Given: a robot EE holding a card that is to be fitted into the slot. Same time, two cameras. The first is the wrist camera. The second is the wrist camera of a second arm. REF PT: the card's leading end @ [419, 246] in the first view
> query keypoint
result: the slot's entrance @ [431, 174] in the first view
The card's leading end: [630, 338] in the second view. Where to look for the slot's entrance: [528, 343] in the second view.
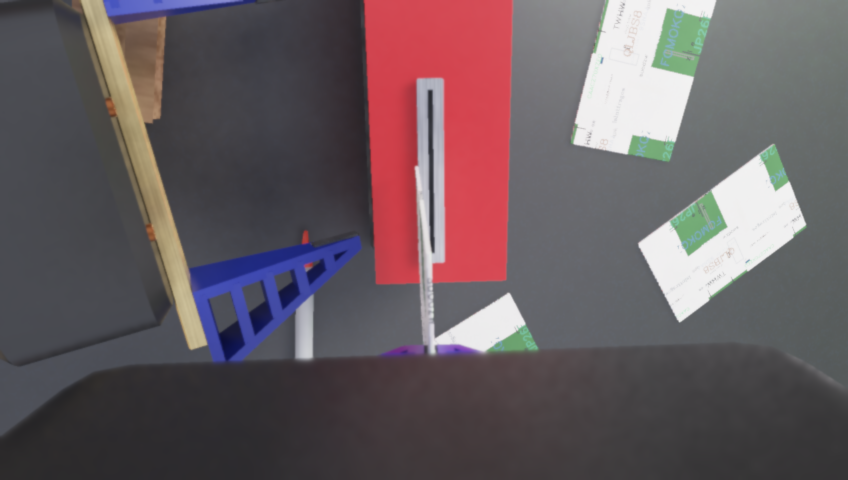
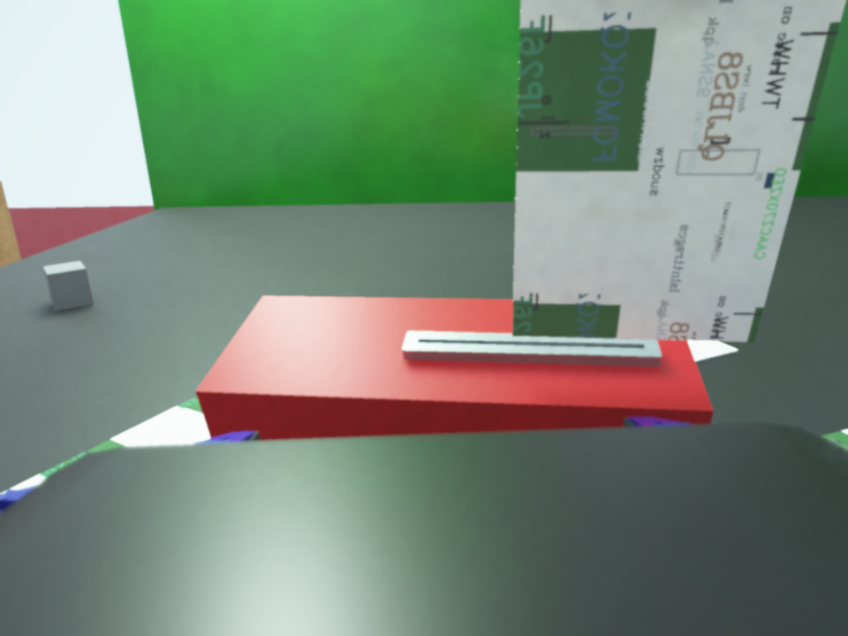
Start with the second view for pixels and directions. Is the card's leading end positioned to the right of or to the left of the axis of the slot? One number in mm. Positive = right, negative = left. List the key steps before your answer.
Tip at [630, 338], slot at [528, 343]
Gap along the axis ≈ 5.0 mm
Pushed straight in, it lands at [628, 356]
Its miss has a component of 100.3 px right
Scale that way ≈ 4.28 px/mm
Offset = 100.3 / 4.28 = 23.4 mm
Answer: 23.4
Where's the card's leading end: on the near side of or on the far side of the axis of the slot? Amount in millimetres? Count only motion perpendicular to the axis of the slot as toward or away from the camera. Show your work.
Tip at [630, 338], slot at [528, 343]
Gap along the axis ≈ 5.0 mm
Pushed straight in, it lands at [628, 356]
Its miss has a component of 5.0 px to the near side
Scale that way ≈ 2.35 px/mm
Offset = 5.0 / 2.35 = 2.1 mm
Answer: Near side, 2.1 mm
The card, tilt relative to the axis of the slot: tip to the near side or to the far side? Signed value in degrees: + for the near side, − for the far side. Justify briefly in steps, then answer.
If it were straight, the card would be seen about 57° from end-on
It's seen about 57° from end-on
Its rear end leans 57 - 57 = 0°
Answer: 0
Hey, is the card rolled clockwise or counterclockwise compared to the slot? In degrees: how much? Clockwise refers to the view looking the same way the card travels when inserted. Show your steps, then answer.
Across its tip, its midline runs from [518, 335] to [747, 341]
Matched to the slot, that would run from [518, 334] to [748, 342]
So it's rolled about 1° counterclockwise
Answer: Counterclockwise, 1 degree
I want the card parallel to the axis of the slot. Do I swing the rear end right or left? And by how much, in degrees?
Left, 1 degree
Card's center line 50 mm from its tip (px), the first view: [425, 306]
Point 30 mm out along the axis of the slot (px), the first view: [437, 194]
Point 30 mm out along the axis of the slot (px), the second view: [531, 230]
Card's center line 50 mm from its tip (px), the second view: [661, 119]
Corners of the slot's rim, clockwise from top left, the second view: [420, 338], [641, 344], [642, 348], [419, 342]
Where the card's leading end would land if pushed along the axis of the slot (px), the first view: [419, 241]
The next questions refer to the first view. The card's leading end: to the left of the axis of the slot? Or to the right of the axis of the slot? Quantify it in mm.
Left, 4.0 mm
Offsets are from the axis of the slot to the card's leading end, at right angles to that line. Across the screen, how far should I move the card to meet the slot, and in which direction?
4.0 mm to the right
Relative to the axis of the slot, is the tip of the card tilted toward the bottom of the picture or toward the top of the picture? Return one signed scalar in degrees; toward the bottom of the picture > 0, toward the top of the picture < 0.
-1
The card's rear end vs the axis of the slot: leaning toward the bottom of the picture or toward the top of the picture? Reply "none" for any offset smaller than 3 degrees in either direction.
none
